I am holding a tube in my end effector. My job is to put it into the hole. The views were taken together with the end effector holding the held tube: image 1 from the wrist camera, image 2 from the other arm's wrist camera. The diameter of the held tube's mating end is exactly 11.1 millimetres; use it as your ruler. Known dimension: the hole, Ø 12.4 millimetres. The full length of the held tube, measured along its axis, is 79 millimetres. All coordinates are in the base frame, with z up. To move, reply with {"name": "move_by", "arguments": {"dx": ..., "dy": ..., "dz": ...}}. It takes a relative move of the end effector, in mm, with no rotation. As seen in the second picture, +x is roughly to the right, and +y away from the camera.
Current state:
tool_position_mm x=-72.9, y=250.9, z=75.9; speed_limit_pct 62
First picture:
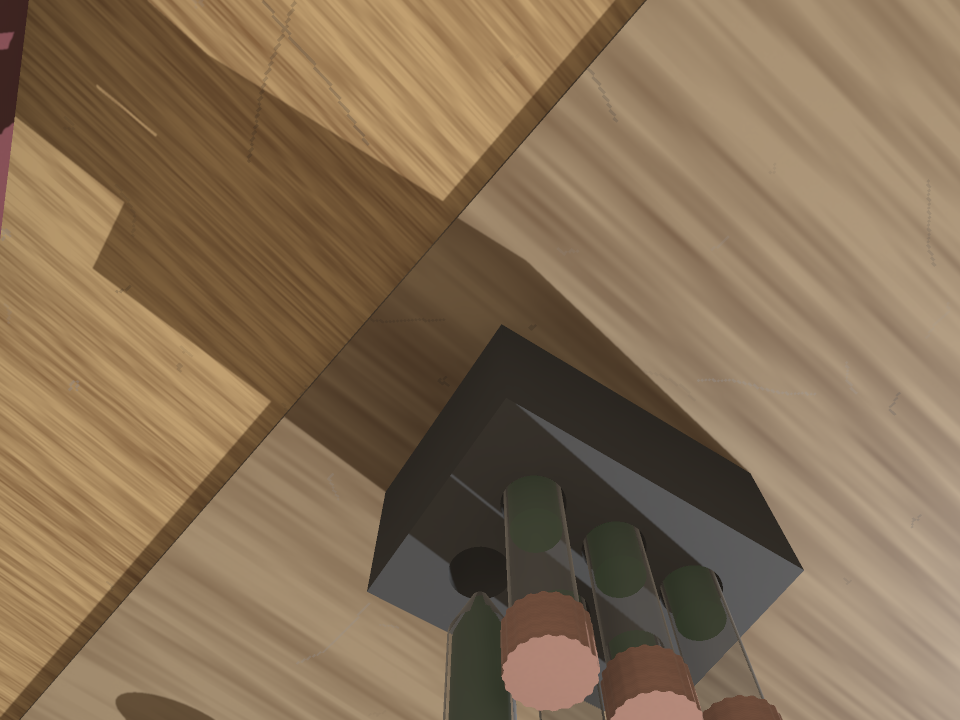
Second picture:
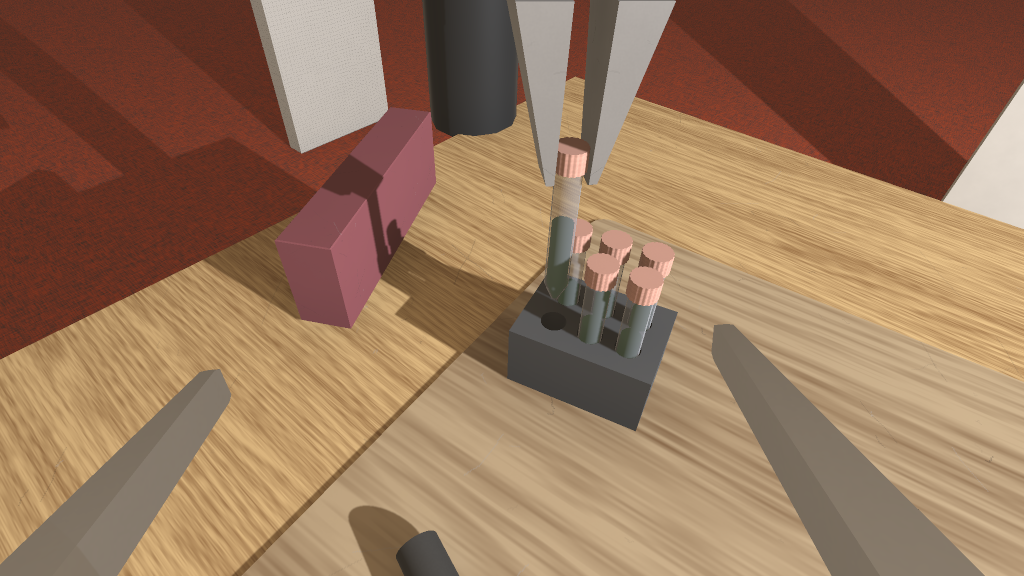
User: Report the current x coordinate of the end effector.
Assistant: -72.9

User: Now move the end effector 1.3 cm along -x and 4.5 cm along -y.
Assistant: {"name": "move_by", "arguments": {"dx": -13.0, "dy": -45.0, "dz": 0.0}}

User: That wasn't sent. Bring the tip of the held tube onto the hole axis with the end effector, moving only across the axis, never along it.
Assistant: {"name": "move_by", "arguments": {"dx": 0.7, "dy": -3.7, "dz": 0.0}}
